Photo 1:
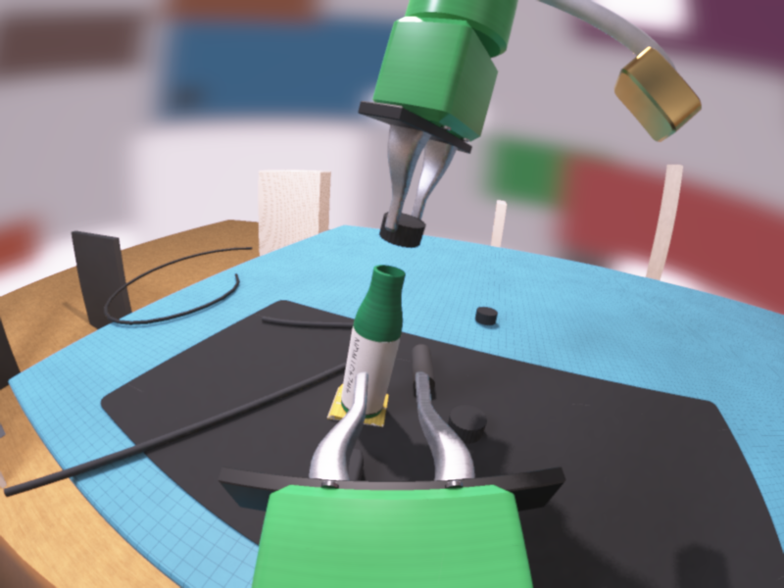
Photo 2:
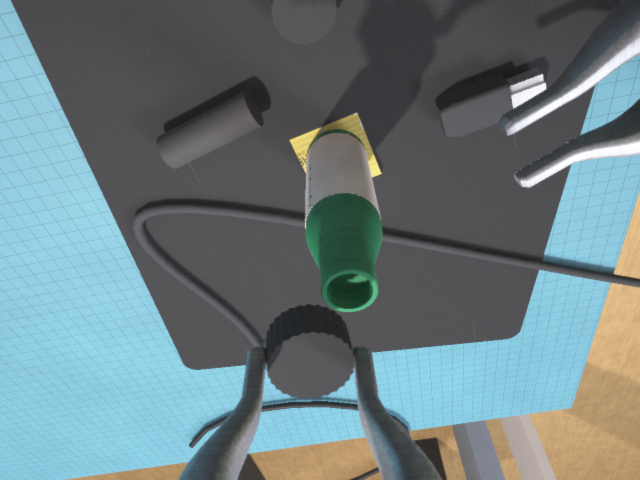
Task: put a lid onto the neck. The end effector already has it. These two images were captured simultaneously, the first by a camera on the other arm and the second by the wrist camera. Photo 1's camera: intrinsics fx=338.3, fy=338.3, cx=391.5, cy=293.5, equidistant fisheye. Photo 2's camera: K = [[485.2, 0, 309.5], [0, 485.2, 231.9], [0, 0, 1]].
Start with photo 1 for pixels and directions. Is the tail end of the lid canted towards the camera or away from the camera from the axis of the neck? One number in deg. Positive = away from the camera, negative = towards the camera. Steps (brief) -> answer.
If it were straight, the lid would be seen about 78° from end-on
It's seen about 70° from end-on
Its tail end leans 78 - 70 = 8° towards the camera, so its leading end points away from the camera
Answer: -8

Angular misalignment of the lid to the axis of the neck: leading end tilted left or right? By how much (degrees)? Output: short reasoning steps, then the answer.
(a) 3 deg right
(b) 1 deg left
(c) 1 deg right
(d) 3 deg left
Leading end at (399, 238)
10 mm back along its center line: (404, 223)
If it were straight, that would be at (403, 222)
The difference has a component of 0.9 px right
At about 1.73 px/mm, that's 0.9 / 1.73 = 0.5 mm
Its tail end leans asin(0.5 / 10) = 3° that way, so its leading end points left
Answer: d

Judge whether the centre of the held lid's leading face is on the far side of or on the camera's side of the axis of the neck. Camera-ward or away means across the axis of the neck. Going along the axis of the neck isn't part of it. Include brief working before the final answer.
Photo 1: leading end at (399, 238), neck at (389, 270)
Photo 2: leading end at (307, 337), neck at (349, 291)
Let g be the gap along the axis, d the offset away from photo 1's camera, and s the offset to the right in photo 1
s ≈ 1.8 mm
In photo 1 it looks 19.3 mm out along the axis: 0.95 g + 0.31 d = 19.3
In photo 2 it looks -14.1 mm across the axis (right is positive): -0.95 d - 0.31 s = -14.1
Solving: g = 15.7 mm, d = 14.3 mm
Answer: Far side
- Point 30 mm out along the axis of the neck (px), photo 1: (400, 218)
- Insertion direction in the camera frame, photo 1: [-0.20, 0.91, 0.37]
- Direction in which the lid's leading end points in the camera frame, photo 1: [-0.24, 0.84, 0.49]
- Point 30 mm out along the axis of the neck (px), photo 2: (356, 365)
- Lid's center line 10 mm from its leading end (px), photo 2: (310, 361)
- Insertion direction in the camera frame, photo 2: [0.00, -0.57, 0.82]
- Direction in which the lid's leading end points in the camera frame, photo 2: [-0.10, -0.48, 0.87]
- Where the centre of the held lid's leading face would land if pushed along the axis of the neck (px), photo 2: (307, 302)
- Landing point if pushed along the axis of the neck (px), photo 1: (394, 263)

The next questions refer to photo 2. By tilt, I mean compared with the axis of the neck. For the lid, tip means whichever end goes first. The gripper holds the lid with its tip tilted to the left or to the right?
The tip is tilted to the left.

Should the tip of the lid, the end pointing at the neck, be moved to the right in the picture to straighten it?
Yes

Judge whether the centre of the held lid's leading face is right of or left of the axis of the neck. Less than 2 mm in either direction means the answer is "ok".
Left
